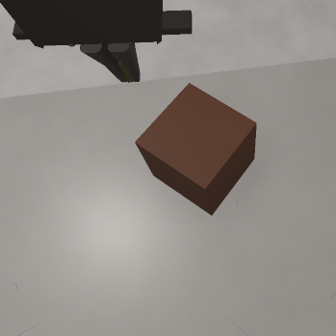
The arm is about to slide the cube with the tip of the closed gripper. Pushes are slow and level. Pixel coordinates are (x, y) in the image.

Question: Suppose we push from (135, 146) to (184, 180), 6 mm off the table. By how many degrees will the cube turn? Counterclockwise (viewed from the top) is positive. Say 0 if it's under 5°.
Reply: 46
